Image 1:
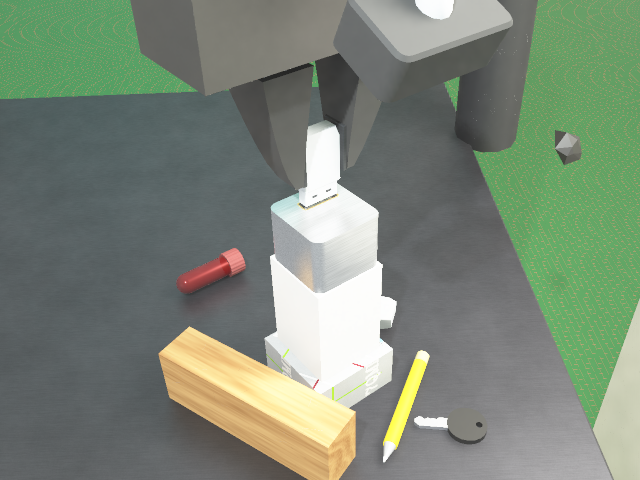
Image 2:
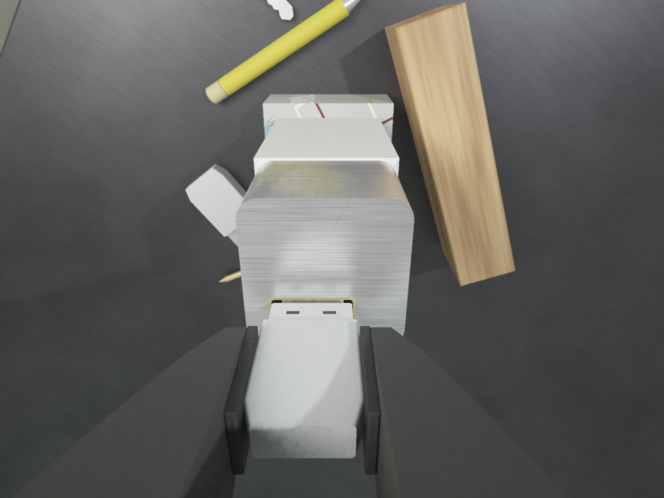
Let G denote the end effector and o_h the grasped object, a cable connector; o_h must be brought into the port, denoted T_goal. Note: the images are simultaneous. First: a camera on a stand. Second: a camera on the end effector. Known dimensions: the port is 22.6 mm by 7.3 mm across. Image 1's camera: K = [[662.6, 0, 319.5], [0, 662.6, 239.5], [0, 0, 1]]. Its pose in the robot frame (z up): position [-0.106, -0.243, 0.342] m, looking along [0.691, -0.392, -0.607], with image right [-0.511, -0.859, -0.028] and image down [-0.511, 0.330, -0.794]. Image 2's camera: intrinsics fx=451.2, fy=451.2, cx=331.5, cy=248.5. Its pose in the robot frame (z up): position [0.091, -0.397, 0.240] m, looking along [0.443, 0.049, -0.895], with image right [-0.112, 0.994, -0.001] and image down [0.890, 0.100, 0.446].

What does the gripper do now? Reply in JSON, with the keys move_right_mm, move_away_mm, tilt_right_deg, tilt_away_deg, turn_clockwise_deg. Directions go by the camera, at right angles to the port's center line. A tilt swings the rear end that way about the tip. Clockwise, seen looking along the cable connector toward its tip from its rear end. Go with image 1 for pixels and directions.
{"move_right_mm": -0.2, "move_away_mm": 0.2, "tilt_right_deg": 0, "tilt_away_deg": 0, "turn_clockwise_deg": 0}
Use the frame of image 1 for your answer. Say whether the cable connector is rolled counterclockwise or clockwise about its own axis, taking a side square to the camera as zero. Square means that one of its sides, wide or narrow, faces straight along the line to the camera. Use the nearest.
Counterclockwise
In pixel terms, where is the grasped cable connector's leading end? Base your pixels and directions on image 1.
[318, 197]
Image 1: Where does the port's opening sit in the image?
[318, 199]
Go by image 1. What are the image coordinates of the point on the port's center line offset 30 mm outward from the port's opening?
[316, 152]
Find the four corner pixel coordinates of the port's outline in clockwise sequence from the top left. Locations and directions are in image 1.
[298, 204], [330, 189], [338, 195], [305, 209]
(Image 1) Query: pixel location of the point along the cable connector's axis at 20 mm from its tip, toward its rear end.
[317, 166]
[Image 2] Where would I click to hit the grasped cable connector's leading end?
[312, 312]
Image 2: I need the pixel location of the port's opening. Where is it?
[312, 310]
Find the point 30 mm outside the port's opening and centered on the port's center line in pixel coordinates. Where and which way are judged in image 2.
[306, 388]
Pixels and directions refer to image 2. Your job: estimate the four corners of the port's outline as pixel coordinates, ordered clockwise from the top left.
[271, 299], [353, 299], [352, 321], [272, 321]
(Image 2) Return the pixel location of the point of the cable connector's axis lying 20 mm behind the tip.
[308, 361]
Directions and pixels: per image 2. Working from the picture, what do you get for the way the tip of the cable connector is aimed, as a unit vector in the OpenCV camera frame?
[0.00, -0.45, 0.89]
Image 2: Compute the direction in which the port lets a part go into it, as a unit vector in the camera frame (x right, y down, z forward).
[0.00, -0.45, 0.90]
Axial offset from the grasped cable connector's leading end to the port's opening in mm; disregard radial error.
1.5 mm
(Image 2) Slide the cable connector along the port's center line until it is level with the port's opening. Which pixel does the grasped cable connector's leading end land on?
[312, 309]
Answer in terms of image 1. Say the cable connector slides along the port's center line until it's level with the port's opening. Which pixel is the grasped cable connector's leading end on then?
[318, 199]
